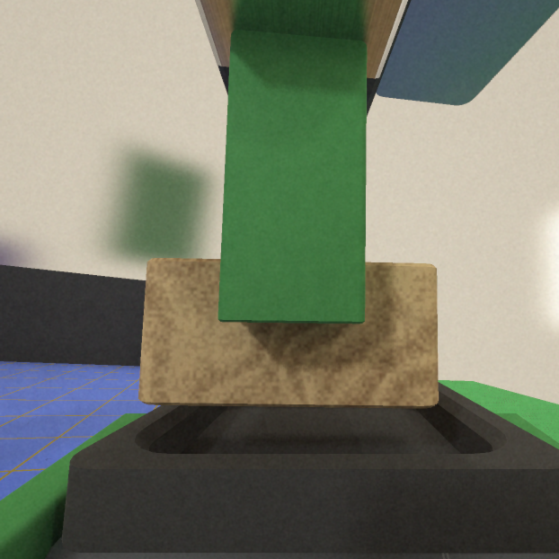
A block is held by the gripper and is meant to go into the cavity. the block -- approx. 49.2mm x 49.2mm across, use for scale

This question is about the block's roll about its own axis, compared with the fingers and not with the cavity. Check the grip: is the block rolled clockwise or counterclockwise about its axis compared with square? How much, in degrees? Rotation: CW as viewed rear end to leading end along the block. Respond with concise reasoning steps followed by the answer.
Across its leading end, its midline runs from (196, 368) to (398, 371)
Square in the fingers, that would run from (194, 369) to (396, 370)
So it's rolled about 4° clockwise
So: 4° clockwise
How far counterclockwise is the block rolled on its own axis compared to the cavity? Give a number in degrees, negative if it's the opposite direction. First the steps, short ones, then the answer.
Across its leading end, its midline runs from (196, 368) to (398, 371)
Matched to the cavity, that would run from (197, 368) to (398, 371)
So it's rolled about 1° counterclockwise
So: +1
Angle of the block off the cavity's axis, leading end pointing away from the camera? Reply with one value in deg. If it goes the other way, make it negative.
+3
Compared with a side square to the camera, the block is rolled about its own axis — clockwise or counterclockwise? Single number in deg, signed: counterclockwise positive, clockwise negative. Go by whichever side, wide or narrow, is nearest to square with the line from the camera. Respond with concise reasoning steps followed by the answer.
Across its leading end, its midline runs from (196, 368) to (398, 371)
Square to the camera, that would run from (194, 369) to (396, 370)
So it's rolled about 3° clockwise
So: -3
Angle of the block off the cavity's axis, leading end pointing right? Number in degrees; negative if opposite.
-1
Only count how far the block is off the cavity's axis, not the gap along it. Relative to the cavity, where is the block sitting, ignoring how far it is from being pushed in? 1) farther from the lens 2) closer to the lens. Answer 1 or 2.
2
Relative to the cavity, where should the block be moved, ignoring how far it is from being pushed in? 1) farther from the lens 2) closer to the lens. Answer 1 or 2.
1
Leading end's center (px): (297, 370)
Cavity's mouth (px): (320, 395)
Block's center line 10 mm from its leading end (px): (298, 327)
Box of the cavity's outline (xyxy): [127, 372, 513, 447]
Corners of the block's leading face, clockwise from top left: (133, 404), (227, 350), (377, 353), (441, 408)
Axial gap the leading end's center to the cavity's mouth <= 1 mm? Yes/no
No
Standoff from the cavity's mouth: 6.4 mm
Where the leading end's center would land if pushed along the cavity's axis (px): (297, 398)
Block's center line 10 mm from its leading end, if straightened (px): (298, 327)
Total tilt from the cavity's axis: 3°
